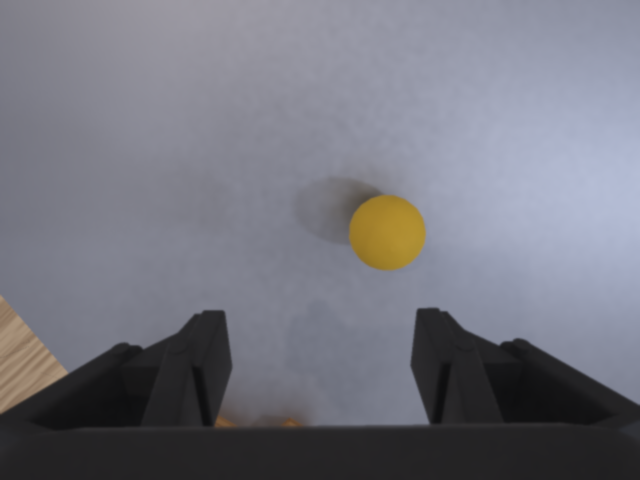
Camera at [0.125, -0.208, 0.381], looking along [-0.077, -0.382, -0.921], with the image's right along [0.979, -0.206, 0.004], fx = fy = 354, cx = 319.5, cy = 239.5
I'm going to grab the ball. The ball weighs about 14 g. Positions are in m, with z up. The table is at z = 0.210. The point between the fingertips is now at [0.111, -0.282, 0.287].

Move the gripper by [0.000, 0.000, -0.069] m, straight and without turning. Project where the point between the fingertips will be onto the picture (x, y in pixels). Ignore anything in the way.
[320, 250]

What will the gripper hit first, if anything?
The ball
